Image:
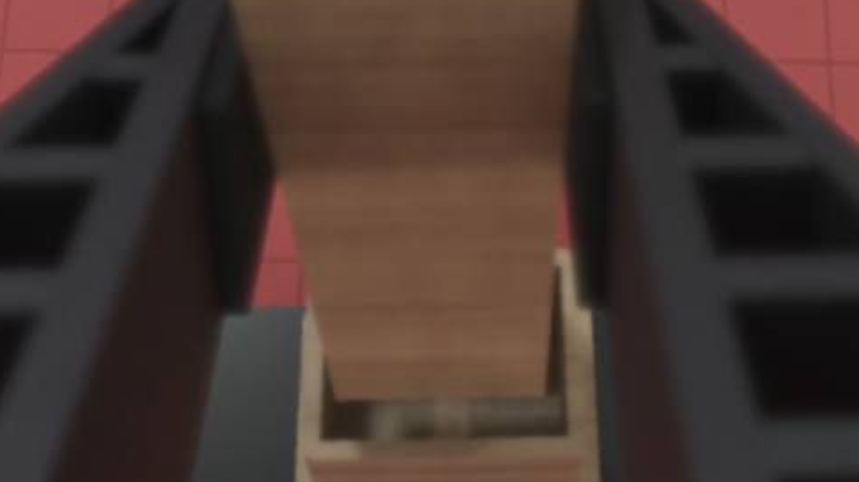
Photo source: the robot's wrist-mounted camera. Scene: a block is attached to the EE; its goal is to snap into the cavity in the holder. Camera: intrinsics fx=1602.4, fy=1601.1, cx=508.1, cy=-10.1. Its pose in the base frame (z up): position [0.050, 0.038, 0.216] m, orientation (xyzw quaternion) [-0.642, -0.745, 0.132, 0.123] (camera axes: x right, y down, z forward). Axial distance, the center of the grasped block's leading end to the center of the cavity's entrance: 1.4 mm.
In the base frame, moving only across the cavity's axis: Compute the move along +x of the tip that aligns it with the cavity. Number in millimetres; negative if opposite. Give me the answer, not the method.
+1.3
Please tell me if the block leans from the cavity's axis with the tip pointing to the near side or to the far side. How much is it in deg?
0°
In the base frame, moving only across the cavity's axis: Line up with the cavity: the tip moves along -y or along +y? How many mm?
+y, 0.5 mm
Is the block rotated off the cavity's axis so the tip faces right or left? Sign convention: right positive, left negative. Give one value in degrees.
0
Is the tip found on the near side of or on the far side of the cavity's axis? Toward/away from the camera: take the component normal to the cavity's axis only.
far side
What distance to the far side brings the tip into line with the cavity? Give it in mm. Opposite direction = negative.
-1.4
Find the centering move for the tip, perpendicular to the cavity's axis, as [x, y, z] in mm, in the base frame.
[1.3, 0.5, 0.3]
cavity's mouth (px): (444, 350)
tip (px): (440, 331)
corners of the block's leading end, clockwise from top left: (341, 268), (539, 264), (544, 397), (336, 401)
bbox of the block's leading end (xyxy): [336, 264, 544, 401]
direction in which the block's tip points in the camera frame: [-0.01, 0.54, 0.84]
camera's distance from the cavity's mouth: 15.4 cm
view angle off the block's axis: 20°
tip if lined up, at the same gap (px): (443, 345)
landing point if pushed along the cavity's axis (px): (440, 336)
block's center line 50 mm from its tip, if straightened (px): (421, 66)
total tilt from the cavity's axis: 0°
